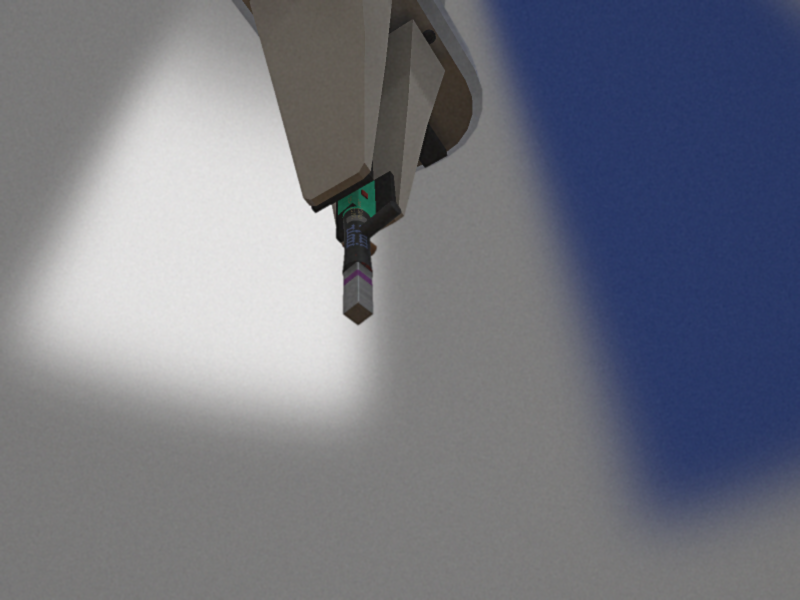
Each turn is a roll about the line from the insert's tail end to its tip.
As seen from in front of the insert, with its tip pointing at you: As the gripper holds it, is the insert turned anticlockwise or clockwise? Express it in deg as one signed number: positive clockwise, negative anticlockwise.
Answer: -12

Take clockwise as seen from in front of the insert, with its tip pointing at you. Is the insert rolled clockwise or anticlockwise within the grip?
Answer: anticlockwise

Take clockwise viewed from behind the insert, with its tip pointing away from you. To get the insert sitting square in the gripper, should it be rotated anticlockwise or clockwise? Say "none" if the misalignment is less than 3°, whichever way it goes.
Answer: anticlockwise

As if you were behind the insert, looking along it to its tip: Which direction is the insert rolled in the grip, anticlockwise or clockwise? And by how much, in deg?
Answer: 12° clockwise
